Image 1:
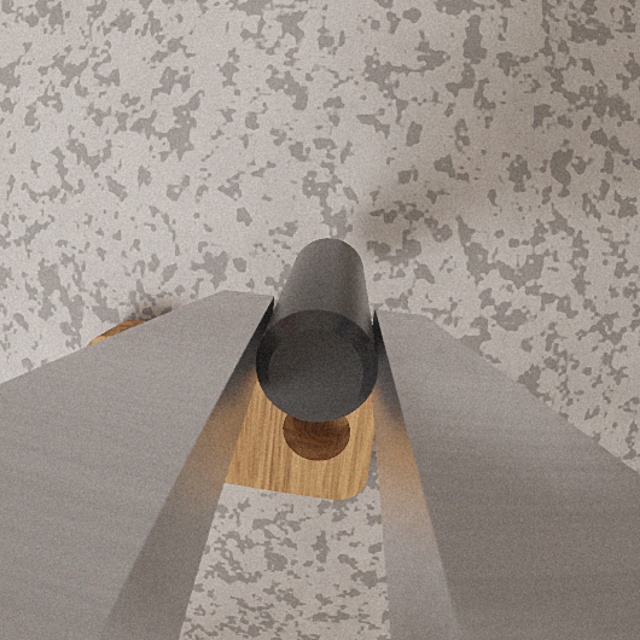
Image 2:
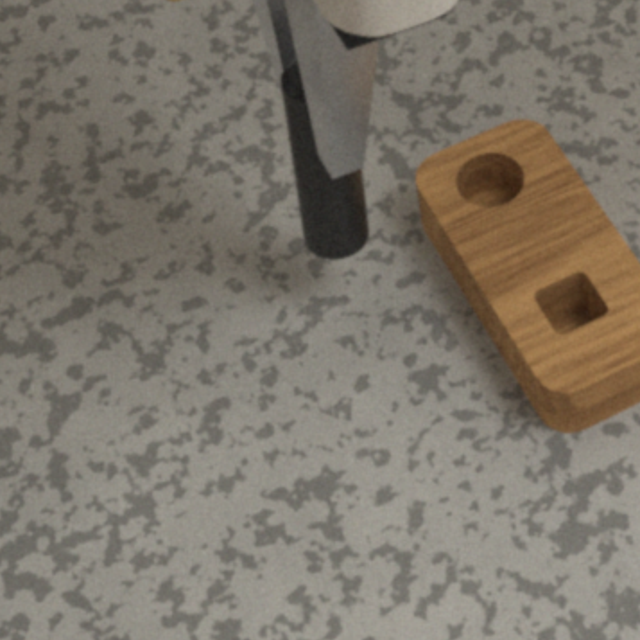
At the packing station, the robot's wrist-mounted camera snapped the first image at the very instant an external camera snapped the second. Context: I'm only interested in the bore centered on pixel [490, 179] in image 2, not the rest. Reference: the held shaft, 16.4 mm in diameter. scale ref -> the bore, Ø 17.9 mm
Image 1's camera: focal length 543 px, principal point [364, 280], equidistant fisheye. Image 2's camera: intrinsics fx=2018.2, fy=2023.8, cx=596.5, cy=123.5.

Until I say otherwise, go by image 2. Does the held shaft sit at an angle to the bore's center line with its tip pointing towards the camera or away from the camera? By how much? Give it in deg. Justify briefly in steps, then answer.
Tip at [337, 239]
20 mm back along its center line: [330, 186]
If it were straight, that would be at [327, 191]
The difference has a component of 5.1 px away from the camera
At about 3.23 px/mm, that's 5.1 / 3.23 = 1.6 mm
Its back end leans asin(1.6 / 20) = 5° that way, so its tip points towards the camera
Answer: towards, 5°
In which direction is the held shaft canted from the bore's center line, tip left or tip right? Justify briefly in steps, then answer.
Tip at [337, 239]
20 mm back along its center line: [330, 186]
If it were straight, that would be at [327, 191]
The difference has a component of 3.5 px right
At about 4.14 px/mm, that's 3.5 / 4.14 = 0.8 mm
Its back end leans asin(0.8 / 20) = 2° that way, so its tip points left
Answer: left
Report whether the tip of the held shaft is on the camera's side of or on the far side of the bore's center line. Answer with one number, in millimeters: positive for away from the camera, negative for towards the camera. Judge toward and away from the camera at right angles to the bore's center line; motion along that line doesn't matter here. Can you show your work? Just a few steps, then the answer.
Image 2: tip at [337, 239], bore at [490, 179]
Image 1: tip at [328, 271], bore at [316, 431]
Let g be the gap along the axis, d the offset away from image 2's camera, and s the offset to the right in image 2
s ≈ -40.8 mm
In image 2 it looks -11.0 mm out along the axis: 0.61 g + 0.79 d + 0.05 s = -11.0
In image 1 it looks -5.8 mm across the axis (right is positive): 0.98 d - 0.22 s = -5.8
Solving: g = 4.8 mm, d = -15.1 mm
Answer: -15.1
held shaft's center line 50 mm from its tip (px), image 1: [318, 349]
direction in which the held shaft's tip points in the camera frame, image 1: [-0.03, -0.24, 0.97]
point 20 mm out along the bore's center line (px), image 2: [485, 131]
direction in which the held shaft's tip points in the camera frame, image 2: [-0.01, 0.70, 0.72]
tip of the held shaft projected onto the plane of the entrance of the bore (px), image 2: [339, 250]
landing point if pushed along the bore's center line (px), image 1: [330, 268]
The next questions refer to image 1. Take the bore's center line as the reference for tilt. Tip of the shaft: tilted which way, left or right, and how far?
4° to the left
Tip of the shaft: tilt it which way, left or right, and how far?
4° to the right
